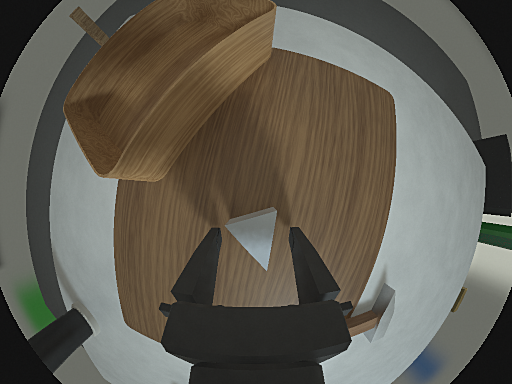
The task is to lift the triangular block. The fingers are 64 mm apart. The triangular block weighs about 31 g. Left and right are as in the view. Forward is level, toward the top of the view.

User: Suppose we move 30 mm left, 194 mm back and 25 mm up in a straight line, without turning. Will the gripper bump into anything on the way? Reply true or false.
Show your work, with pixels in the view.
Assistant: Path of the gripper's tip: [255, 234] to [232, 370]
Height above the table: 13 mm to 38 mm
Nothing is in the way.
Answer: false
